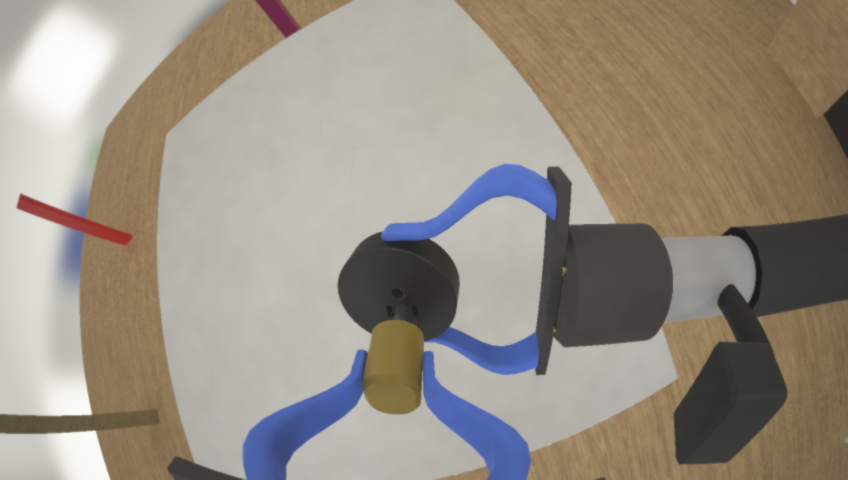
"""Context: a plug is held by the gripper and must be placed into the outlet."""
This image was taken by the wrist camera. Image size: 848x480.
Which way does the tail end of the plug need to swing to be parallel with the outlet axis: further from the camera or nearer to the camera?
nearer
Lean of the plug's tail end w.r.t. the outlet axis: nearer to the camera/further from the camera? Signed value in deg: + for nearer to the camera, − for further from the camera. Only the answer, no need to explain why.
-2
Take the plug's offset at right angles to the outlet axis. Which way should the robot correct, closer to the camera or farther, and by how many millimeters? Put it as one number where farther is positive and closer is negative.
-5.2 mm
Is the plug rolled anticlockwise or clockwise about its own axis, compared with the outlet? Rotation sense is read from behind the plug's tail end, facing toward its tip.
clockwise
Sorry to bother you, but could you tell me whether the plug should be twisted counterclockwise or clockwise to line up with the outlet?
Counterclockwise
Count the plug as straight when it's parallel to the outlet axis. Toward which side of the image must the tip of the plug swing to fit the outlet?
Right
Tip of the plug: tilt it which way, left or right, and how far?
8° to the right
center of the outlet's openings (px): (400, 303)
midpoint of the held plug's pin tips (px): (401, 315)
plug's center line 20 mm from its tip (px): (397, 348)
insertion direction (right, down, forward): [0.17, -0.48, 0.86]
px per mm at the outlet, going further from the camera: 1.5
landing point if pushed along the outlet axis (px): (402, 312)
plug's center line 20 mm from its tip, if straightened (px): (391, 345)
